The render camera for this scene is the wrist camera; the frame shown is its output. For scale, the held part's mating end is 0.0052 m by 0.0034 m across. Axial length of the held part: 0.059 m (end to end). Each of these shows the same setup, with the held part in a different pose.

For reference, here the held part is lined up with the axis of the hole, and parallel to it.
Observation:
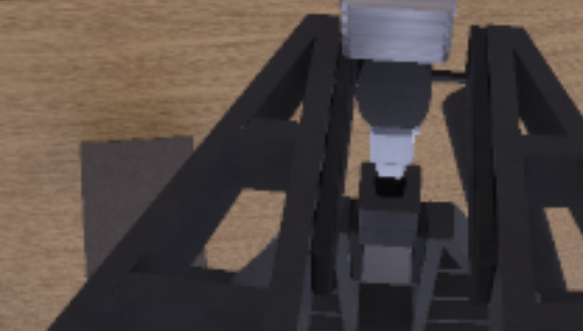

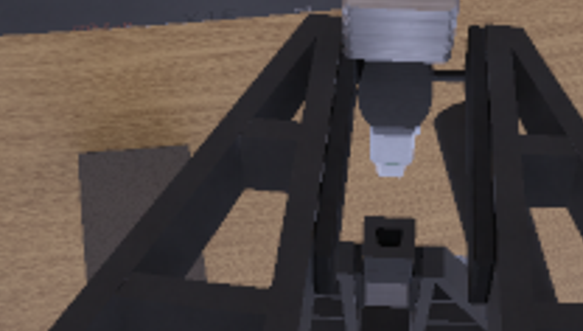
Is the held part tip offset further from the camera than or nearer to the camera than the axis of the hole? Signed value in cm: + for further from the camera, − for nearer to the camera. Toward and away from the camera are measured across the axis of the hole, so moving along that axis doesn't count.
0.00
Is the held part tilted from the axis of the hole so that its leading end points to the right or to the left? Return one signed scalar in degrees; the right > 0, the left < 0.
-0.3

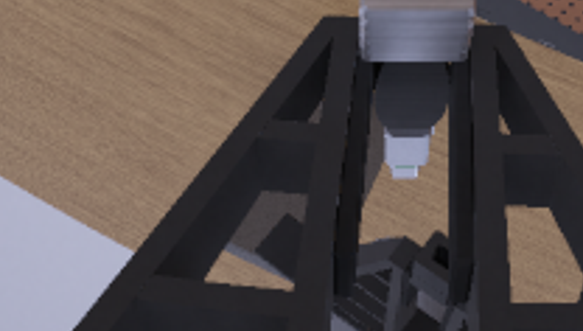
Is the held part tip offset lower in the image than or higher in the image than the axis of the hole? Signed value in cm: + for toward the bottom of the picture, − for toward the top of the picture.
0.05
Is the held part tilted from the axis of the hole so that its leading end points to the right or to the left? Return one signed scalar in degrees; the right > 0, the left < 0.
0.0

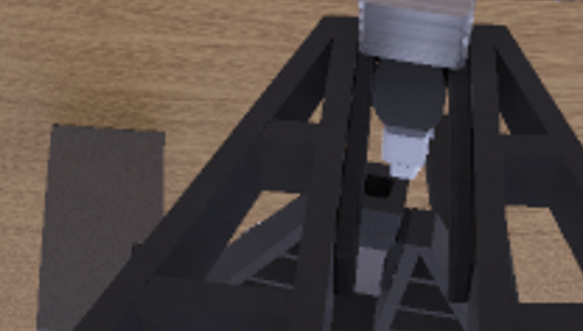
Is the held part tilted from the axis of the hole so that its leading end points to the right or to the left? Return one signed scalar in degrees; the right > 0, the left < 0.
3.9
